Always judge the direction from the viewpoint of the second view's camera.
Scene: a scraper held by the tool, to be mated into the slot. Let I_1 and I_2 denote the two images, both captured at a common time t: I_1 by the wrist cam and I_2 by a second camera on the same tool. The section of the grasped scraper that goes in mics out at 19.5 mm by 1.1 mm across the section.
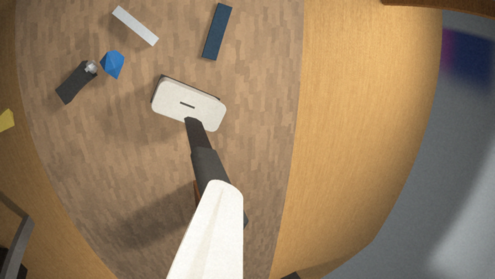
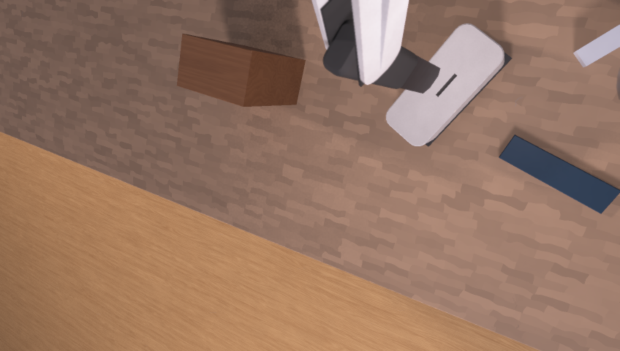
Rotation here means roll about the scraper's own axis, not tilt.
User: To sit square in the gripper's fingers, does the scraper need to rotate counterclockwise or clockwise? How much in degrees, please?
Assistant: 7° clockwise
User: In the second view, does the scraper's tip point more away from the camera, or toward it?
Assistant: Away
